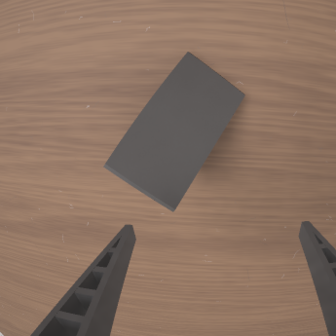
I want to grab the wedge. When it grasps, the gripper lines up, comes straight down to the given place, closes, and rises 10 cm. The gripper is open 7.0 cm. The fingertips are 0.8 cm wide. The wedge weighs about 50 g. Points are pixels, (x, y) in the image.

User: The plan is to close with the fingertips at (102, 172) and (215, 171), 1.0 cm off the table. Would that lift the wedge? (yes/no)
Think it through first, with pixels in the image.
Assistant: Way in: clear.
The fingers overlap it by 3.4 cm from their tips.
They meet a corner or a slope.
That's too steep for friction to hold.
Answer: no
